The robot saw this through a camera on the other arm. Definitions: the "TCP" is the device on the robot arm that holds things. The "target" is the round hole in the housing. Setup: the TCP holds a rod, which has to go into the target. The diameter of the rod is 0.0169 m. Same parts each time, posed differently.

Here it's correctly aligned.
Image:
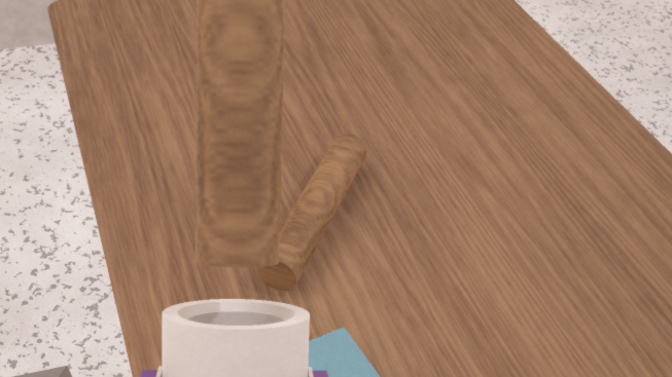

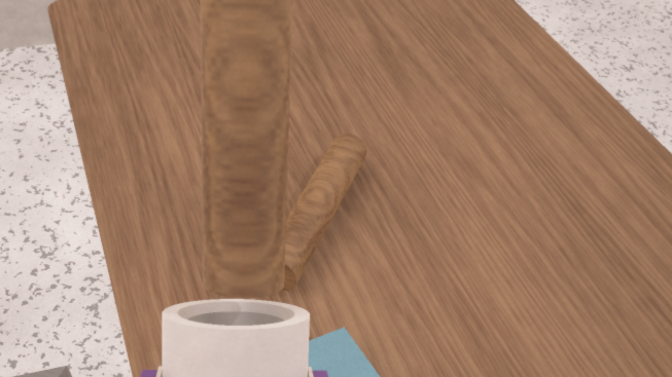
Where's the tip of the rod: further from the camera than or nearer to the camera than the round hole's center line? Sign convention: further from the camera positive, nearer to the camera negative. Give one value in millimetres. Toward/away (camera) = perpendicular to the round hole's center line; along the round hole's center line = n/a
1.7
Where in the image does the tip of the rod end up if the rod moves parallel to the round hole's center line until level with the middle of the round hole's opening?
(243, 311)

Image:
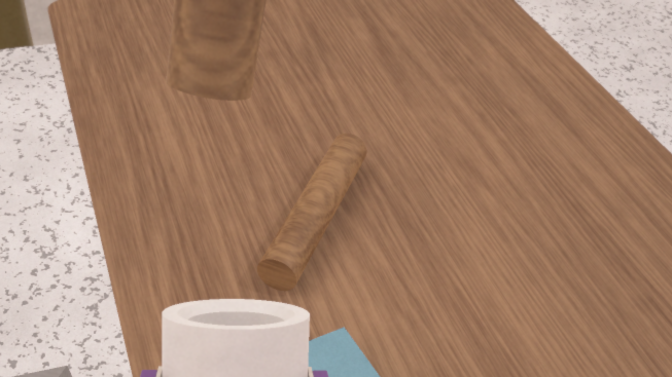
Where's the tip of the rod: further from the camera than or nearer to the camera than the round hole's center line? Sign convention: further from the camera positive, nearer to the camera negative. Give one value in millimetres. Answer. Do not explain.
1.4
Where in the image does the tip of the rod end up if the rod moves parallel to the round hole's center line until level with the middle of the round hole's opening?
(207, 311)

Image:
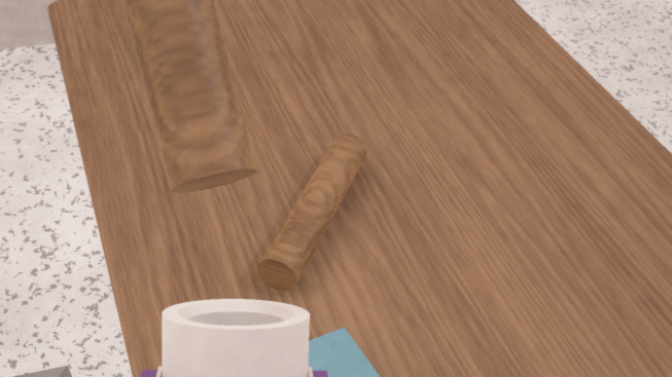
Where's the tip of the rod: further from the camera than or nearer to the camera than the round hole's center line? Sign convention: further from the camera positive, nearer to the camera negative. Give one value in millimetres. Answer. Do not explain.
-5.9
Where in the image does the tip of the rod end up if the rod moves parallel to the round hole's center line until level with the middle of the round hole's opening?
(213, 318)

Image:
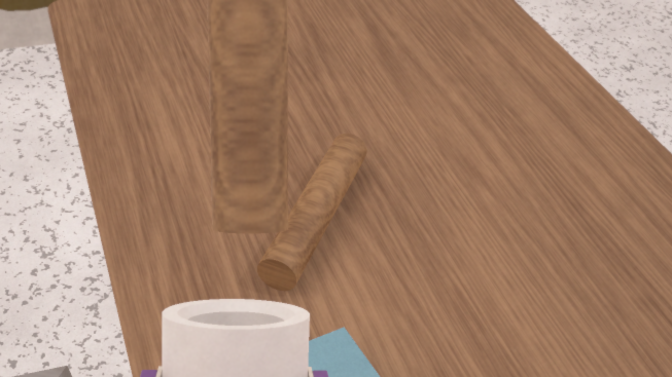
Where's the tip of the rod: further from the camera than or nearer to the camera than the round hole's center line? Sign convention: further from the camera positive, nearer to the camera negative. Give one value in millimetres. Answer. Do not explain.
14.4
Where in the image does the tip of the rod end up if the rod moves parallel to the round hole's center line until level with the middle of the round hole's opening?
(249, 299)

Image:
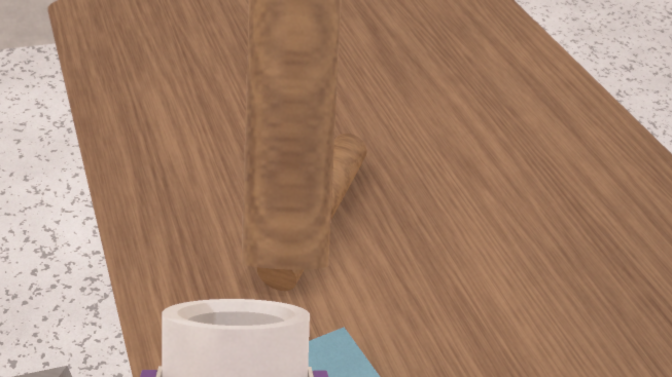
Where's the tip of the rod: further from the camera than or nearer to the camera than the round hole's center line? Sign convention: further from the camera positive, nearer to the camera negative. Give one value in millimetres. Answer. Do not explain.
-8.0
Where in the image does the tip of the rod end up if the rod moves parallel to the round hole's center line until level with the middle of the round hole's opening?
(283, 321)

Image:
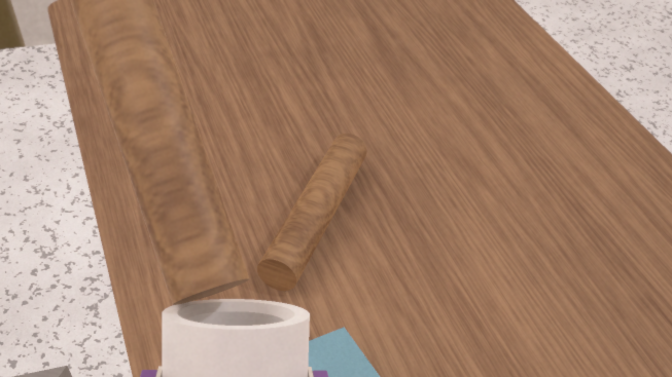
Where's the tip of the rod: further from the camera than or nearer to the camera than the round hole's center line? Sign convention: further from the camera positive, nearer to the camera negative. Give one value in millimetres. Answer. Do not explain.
3.8
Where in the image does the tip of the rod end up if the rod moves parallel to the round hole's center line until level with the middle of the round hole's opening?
(211, 308)

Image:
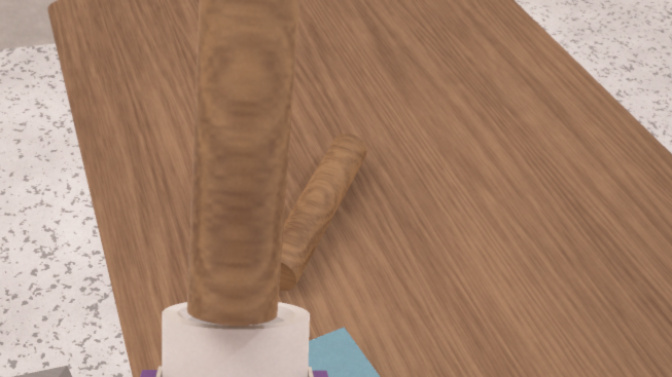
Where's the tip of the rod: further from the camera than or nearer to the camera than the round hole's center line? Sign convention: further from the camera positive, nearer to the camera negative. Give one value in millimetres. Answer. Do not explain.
-13.4
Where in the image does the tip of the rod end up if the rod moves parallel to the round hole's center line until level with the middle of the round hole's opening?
(232, 327)
